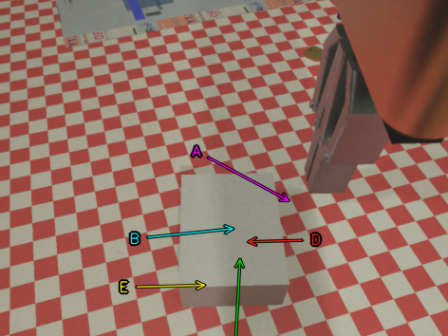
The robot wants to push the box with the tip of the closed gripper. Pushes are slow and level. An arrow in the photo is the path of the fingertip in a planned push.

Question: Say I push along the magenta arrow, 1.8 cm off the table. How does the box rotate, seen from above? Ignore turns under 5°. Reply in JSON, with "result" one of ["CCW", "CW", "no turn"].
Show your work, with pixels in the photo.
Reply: The push goes from [208, 157] to [288, 200].
In the photo, it goes mostly right.
The center of mass is at [229, 236].
The push's line passes above the center of mass.
Pushing right, above the center of mass, turns it clockwise.
Answer: {"result": "CW"}
